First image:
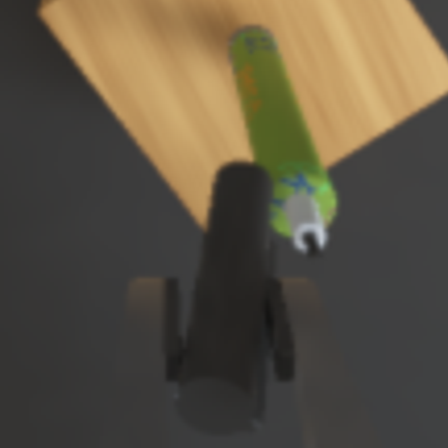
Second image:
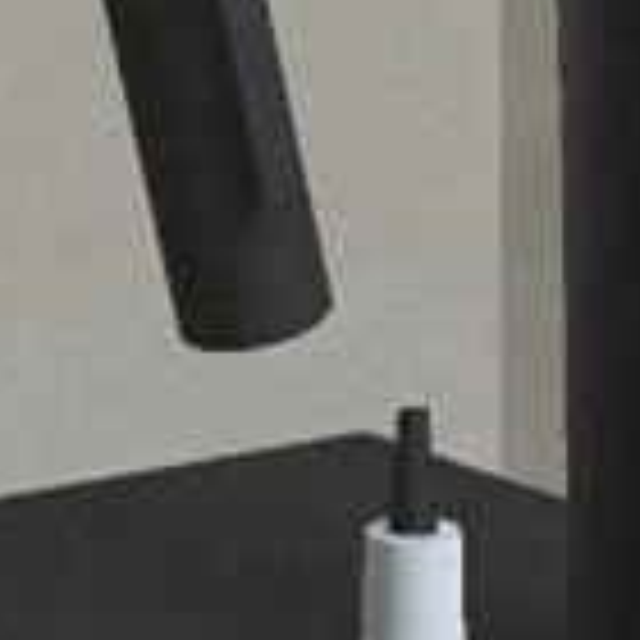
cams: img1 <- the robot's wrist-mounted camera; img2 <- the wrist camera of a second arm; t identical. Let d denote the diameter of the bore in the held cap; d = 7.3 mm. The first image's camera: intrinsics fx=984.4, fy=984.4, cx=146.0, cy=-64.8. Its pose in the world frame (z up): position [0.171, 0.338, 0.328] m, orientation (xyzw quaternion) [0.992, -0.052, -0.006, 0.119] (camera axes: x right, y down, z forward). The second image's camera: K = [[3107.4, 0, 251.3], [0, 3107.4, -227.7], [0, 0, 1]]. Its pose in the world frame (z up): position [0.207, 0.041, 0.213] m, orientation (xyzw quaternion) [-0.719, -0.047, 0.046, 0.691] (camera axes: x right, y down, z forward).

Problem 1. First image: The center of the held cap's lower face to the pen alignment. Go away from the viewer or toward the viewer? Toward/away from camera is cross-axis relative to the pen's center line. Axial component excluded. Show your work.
The first image: leading end at (243, 183), pen at (316, 259)
The second image: leading end at (257, 322), pen at (413, 409)
Let g be the gap along the axis, d the offset away from the first image's camera, and s the offset to the right in the first image
s ≈ -9.4 mm
In the first image it looks -15.6 mm out along the axis: 0.55 g + 0.84 d + 0.04 s = -15.6
In the second image it looks 5.8 mm out along the axis: 0.97 g - 0.24 d + 0.02 s = 5.8
Solving: g = 1.5 mm, d = -19.1 mm
Answer: Away
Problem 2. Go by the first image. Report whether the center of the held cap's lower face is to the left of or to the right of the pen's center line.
Left
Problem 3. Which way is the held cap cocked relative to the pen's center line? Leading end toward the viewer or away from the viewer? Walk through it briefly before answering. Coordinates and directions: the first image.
Leading end at (243, 183)
30 mm back along its center line: (227, 308)
If it were straight, that would be at (262, 279)
The difference has a component of 23.6 px away from the viewer
At about 5.87 px/mm, that's 23.6 / 5.87 = 4.0 mm
Its rear end leans asin(4.0 / 30) = 8° that way, so its leading end points toward the viewer
Answer: Toward
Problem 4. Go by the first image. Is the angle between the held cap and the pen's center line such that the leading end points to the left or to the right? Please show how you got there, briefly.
Leading end at (243, 183)
30 mm back along its center line: (227, 308)
If it were straight, that would be at (262, 279)
The difference has a component of 42.0 px to the left
At about 6.61 px/mm, that's 42.0 / 6.61 = 6.4 mm
Its rear end leans asin(6.4 / 30) = 12° that way, so its leading end points to the right
Answer: Right
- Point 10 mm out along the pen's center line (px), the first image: (325, 291)
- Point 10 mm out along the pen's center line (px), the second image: (413, 251)
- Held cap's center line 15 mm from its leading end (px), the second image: (211, 117)
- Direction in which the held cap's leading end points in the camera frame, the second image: [0.21, 0.96, 0.18]
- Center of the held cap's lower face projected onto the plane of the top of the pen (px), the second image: (257, 342)
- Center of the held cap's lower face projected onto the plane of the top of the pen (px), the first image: (242, 179)
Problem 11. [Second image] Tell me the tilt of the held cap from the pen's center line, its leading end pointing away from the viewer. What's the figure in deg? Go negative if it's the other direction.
+8
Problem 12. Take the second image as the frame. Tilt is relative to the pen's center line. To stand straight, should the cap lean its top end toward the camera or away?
away
